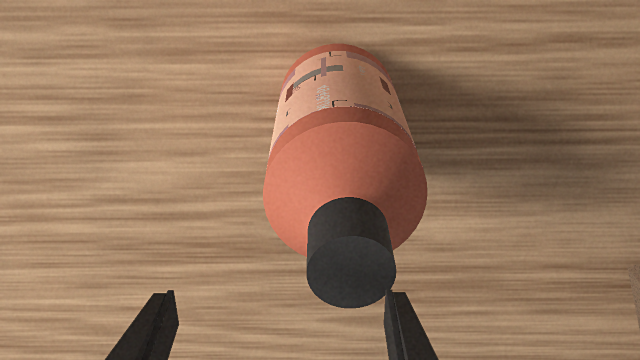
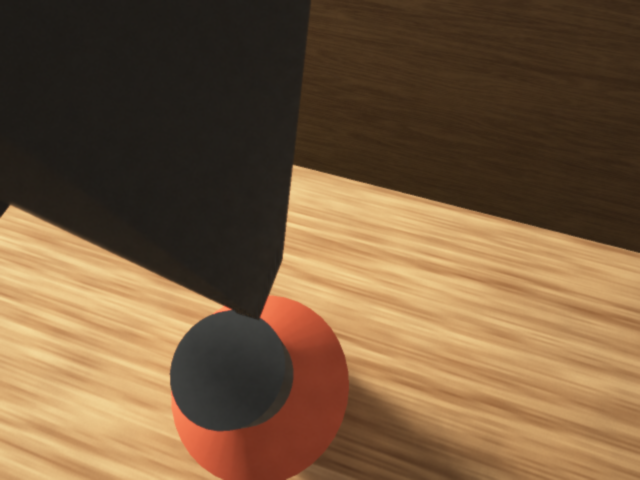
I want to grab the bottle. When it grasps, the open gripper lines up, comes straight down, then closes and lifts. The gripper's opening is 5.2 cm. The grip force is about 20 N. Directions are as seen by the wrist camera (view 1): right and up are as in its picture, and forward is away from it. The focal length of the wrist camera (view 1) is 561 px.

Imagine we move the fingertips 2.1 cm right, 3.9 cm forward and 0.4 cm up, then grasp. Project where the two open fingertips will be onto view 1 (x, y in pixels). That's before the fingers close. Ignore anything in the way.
[274, 268] and [436, 267]

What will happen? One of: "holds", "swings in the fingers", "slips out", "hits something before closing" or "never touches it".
holds

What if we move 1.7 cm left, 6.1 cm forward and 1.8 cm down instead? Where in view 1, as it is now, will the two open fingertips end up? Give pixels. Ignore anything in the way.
[172, 317] and [317, 317]

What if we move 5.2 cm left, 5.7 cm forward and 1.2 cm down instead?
[71, 304] and [218, 303]

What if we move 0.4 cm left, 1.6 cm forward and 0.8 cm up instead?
[176, 266] and [363, 266]

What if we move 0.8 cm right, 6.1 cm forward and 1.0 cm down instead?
[243, 295] and [388, 294]

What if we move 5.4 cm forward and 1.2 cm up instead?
[216, 237] and [366, 236]
